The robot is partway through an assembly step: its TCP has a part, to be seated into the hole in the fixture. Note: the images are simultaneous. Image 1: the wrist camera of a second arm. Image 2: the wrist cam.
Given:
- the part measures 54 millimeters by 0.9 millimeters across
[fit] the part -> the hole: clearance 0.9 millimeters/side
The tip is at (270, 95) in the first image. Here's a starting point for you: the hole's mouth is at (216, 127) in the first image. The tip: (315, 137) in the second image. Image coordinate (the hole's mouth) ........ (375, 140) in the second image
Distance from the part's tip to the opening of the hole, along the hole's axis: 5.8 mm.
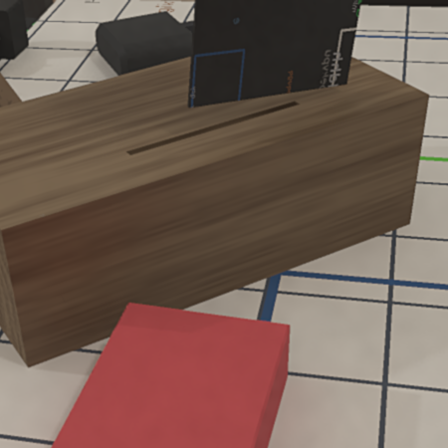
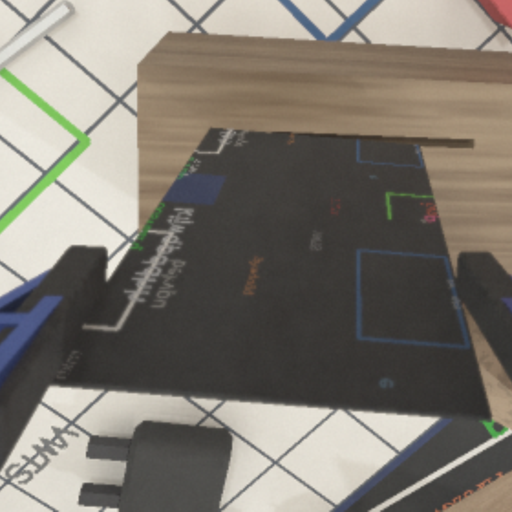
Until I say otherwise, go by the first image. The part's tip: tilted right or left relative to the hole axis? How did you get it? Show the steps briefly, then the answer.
Tip at (270, 95)
20 mm back along its center line: (279, 22)
If it were straight, that would be at (272, 24)
The difference has a component of 7.2 px right
At about 3.76 px/mm, that's 7.2 / 3.76 = 1.9 mm
Its tail end leans asin(1.9 / 20) = 5° that way, so its tip points left
Final answer: left
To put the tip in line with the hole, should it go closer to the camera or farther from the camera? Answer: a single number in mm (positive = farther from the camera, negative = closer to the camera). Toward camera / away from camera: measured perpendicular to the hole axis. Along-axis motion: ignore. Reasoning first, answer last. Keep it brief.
The first image: tip at (270, 95), hole at (216, 127)
The second image: tip at (315, 137), hole at (375, 140)
Let g be the gap along the axis, d the offset away from the first image's camera, and s the offset to the right in the first image
s ≈ 15.3 mm
In the first image it looks 8.1 mm out along the axis: 0.9 g + 0.43 d - 0.01 s = 8.1
In the second image it looks -13.9 mm across the axis (right is positive): -0.87 d - 0.5 s = -13.9
Solving: g = 5.7 mm, d = 7.2 mm
Final answer: -7.2
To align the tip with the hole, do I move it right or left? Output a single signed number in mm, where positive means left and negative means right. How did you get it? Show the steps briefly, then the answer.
Tip at (270, 95), hole at (216, 127)
Gap along the axis ≈ 5.8 mm
Pushed straight in, it lands at (270, 114)
Its miss has a component of 54.0 px right
Scale that way ≈ 3.53 px/mm
Offset = 54.0 / 3.53 = 15.3 mm
Final answer: +15.3
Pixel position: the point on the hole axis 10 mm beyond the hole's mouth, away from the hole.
(215, 93)
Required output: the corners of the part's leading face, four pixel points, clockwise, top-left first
(191, 106), (341, 84), (343, 85), (193, 107)
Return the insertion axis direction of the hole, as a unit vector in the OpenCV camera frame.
[0.05, 0.76, 0.64]
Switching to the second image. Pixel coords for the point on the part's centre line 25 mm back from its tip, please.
(307, 179)
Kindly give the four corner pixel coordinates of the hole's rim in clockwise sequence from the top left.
(271, 131), (475, 139), (473, 148), (271, 140)
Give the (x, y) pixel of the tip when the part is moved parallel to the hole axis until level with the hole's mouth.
(314, 129)
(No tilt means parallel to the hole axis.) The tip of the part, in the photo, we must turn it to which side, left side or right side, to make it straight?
left
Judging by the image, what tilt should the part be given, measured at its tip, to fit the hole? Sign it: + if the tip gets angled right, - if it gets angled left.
-7°
